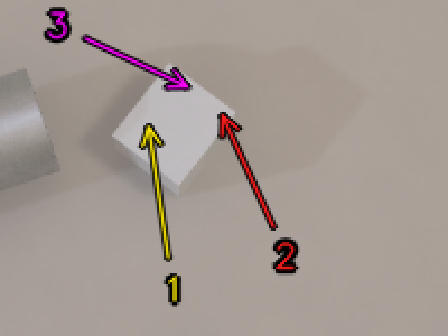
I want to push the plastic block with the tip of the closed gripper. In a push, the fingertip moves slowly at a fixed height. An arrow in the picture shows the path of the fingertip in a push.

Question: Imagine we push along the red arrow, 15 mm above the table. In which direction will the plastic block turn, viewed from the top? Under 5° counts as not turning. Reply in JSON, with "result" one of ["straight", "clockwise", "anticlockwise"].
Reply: {"result": "anticlockwise"}
